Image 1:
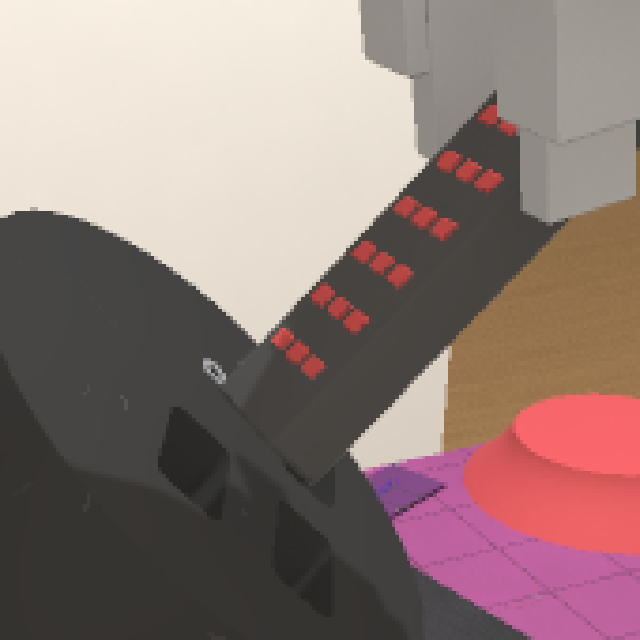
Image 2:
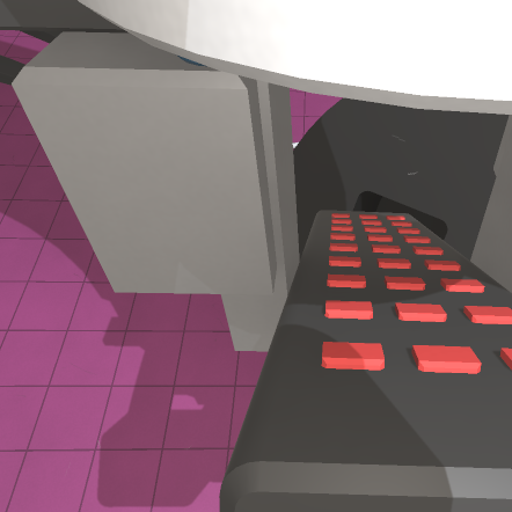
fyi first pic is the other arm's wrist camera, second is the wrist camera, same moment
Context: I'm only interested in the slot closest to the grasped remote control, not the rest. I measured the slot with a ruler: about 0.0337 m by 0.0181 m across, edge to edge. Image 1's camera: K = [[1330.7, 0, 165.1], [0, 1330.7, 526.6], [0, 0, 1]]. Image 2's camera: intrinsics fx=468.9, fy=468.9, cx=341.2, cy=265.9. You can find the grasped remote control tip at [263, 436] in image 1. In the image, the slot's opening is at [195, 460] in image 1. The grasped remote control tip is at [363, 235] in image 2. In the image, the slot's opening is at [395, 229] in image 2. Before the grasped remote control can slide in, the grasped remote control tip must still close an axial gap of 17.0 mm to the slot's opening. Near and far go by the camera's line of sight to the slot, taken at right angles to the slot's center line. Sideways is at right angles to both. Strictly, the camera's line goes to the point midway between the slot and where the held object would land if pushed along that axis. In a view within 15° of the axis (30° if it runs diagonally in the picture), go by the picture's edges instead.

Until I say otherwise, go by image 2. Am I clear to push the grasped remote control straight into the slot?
No. Swing the grasped remote control's tail end 16.1° left and 6.5° toward the top of the picture, pivoting on its leading end. Twist it 18.4° clockwise, as seen from its tail end. Move the grasped remote control 7.7 mm right and 1.3 mm toward the top of the picture. Then slide it straight in.
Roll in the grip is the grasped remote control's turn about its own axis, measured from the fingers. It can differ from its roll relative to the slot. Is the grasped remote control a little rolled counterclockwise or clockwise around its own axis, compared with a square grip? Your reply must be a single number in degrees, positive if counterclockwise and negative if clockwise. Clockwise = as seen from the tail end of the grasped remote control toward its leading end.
-1.3
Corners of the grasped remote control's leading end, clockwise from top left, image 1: [218, 391], [257, 425], [310, 484], [270, 448]
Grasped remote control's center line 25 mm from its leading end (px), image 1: [348, 346]
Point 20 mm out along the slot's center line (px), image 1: [261, 400]
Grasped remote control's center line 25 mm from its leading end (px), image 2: [368, 249]
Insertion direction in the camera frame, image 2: [0.27, -0.11, 0.96]
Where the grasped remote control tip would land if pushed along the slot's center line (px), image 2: [374, 232]
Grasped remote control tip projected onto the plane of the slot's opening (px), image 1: [206, 487]
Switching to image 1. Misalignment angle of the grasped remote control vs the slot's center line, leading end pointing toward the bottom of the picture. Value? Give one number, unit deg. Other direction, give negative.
4.6
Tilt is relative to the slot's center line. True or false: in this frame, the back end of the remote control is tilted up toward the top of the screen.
True
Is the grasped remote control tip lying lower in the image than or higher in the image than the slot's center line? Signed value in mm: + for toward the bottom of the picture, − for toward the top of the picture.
5.7
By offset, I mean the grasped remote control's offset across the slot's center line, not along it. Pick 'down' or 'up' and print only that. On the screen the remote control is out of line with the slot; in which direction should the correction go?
up
